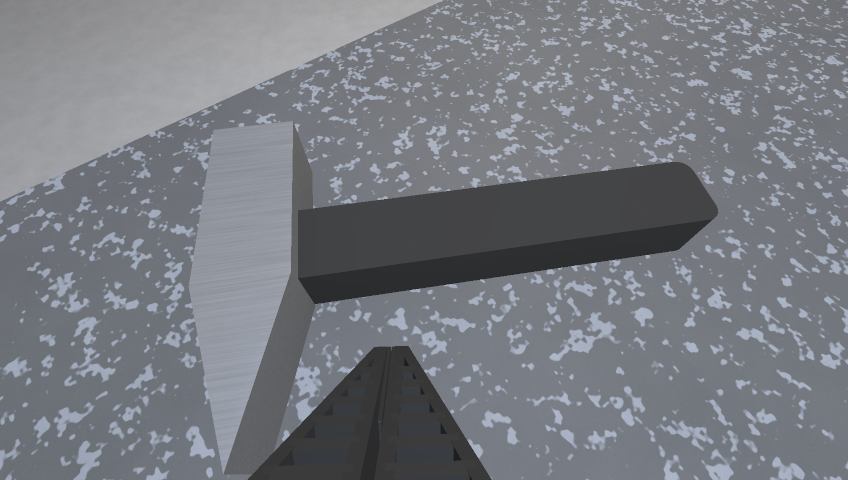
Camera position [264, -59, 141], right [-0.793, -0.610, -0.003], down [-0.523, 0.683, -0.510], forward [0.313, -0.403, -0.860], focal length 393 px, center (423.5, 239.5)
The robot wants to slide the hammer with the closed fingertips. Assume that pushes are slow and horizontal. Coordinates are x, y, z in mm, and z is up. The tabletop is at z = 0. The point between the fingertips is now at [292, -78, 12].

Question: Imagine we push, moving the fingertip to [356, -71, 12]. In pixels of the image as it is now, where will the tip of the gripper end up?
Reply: [246, 262]

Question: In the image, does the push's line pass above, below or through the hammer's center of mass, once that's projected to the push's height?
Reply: Below it

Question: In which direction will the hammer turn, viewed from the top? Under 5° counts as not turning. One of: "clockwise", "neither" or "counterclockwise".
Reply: clockwise

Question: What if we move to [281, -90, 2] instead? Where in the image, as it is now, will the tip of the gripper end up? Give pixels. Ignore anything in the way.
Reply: [439, 354]

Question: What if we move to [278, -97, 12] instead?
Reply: [461, 335]

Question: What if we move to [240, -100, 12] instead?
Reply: [570, 402]

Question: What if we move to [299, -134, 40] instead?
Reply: [479, 183]
